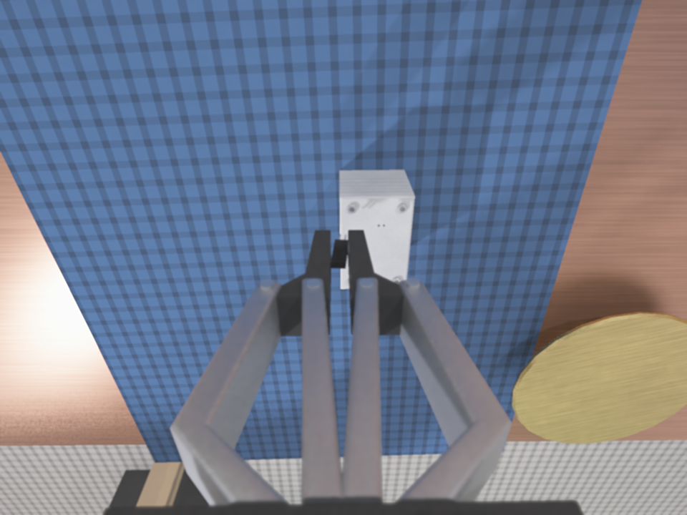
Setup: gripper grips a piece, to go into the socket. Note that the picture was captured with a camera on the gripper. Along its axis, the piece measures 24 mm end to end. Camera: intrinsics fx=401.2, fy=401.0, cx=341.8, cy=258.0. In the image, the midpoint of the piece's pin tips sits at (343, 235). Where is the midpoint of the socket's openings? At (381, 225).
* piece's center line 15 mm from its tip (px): (340, 252)
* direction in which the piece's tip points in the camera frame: [0.08, -0.55, 0.83]
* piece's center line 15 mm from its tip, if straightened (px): (343, 252)
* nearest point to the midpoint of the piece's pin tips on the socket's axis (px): (383, 235)
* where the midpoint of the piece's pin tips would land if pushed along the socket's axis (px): (342, 225)
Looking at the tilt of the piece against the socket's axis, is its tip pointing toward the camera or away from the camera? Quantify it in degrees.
toward, 1 degree
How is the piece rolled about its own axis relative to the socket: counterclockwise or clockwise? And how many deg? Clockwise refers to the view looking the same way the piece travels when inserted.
Unclear from this view: somewhere between 5 degrees clockwise and 30 degrees counterclockwise. I'd look again from closer, or from another side.
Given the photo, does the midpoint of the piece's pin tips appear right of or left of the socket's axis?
left
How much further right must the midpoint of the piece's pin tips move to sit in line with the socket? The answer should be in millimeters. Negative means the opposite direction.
18.1
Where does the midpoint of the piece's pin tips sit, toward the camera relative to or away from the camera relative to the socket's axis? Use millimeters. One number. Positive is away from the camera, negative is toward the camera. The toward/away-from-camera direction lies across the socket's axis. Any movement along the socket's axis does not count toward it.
-2.7
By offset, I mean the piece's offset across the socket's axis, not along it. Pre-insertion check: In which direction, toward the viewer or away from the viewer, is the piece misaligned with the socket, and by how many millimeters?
Toward the viewer, 2.7 mm
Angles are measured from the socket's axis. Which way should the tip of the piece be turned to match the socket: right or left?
Left
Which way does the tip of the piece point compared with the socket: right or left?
Right
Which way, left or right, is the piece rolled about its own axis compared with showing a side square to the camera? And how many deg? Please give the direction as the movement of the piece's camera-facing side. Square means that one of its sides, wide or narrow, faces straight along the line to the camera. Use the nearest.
Hard to tell from this view: probably between 38 degrees left and 2 degrees left. I'd look again from closer, or from another side.
